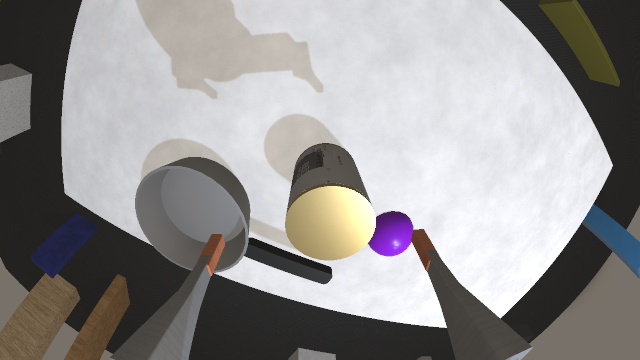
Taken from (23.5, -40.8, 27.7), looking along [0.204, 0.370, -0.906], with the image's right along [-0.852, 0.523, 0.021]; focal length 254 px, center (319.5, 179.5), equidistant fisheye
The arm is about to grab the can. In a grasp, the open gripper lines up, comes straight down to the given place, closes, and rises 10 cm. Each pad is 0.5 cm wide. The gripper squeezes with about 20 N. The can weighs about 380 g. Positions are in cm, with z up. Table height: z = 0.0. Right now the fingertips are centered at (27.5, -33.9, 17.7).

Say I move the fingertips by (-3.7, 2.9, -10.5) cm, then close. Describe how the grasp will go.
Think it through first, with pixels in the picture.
Open fingertips: (313, 169) and (419, 167)
Their height above the table: 7.2 cm
Way in: a finger hits the can at (312, 192).
Answer: A finger hits the can on the way in.

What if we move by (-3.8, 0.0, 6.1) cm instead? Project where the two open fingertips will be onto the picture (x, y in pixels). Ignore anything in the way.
(259, 321) and (543, 280)

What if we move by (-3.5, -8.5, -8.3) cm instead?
(227, 60) and (364, 54)

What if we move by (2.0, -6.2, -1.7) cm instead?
(143, 155) and (315, 146)

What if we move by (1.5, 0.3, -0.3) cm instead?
(211, 249) and (387, 248)

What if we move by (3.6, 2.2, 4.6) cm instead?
(185, 346) and (382, 353)

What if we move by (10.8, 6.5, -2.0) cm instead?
(199, 317) and (307, 325)

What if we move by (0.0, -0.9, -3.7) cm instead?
(232, 192) and (387, 189)

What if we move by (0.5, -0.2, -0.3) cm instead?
(217, 236) and (399, 233)
